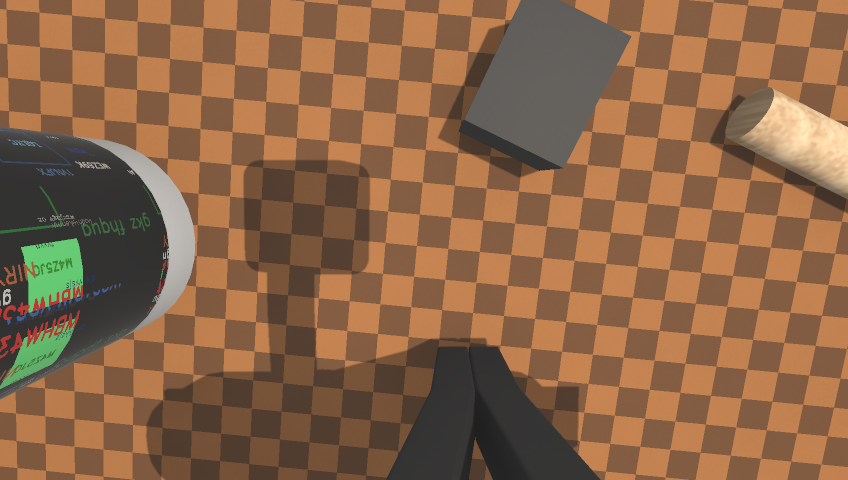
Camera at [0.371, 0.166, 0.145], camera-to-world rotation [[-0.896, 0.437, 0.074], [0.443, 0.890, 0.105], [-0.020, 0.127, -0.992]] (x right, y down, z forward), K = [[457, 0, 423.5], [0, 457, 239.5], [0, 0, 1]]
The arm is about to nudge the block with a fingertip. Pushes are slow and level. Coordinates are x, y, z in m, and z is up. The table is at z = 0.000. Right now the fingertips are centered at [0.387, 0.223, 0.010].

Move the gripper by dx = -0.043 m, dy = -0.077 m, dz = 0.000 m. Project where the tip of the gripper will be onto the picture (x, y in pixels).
[488, 73]

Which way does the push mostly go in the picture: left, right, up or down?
up

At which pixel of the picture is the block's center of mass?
[534, 89]

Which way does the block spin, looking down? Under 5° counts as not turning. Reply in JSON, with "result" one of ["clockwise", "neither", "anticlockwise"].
{"result": "clockwise"}
